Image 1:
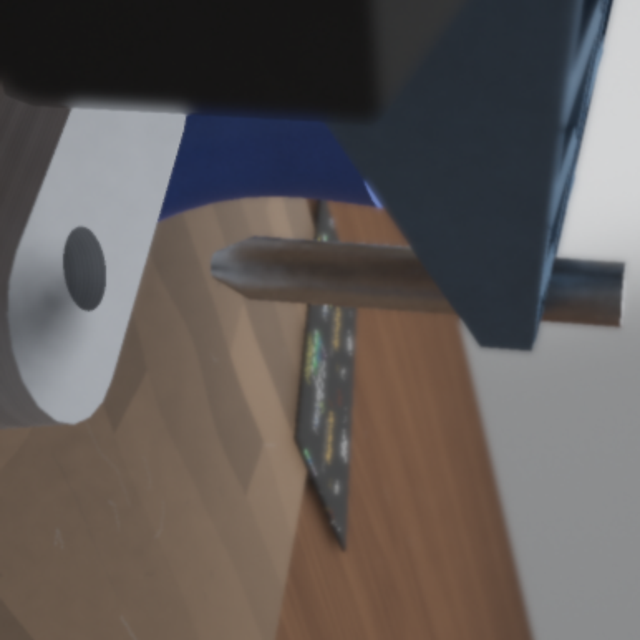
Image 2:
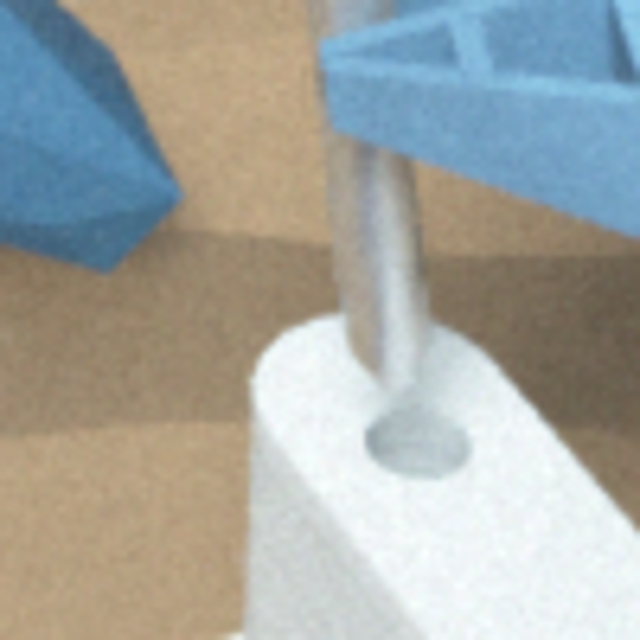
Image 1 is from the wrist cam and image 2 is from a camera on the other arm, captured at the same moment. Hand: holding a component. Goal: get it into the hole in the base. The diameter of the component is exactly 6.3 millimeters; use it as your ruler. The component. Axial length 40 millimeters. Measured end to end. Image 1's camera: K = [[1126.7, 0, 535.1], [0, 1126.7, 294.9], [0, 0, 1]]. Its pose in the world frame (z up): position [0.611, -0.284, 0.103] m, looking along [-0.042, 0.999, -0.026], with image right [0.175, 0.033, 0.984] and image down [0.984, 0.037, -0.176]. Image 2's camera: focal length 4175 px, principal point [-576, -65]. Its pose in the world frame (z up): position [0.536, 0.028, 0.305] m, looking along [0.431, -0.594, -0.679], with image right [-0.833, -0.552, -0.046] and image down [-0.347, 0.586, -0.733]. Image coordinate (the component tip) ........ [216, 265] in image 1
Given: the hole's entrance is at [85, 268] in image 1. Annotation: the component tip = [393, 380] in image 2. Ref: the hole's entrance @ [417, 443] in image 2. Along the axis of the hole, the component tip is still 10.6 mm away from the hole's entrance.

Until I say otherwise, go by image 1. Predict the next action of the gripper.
Tilt the component's rear end 8.7 degrees up in the image, pivoting on its leading end. Move the component 1 mm up in the image and 5 mm toward the camera. Then push it straight in.
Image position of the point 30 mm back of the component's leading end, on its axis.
[518, 287]
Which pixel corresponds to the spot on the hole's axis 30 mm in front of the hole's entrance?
[397, 241]
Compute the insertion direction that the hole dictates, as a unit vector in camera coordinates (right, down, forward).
[-0.99, 0.08, 0.10]
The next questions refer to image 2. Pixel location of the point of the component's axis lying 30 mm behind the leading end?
[355, 40]
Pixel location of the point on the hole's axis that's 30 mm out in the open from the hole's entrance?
[439, 136]
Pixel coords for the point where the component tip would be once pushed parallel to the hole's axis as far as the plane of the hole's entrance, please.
[386, 485]
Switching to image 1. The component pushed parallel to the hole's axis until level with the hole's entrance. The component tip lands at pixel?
[112, 274]
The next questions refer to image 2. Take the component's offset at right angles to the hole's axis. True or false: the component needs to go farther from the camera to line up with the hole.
True
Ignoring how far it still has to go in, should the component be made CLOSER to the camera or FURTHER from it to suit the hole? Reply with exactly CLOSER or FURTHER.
FURTHER
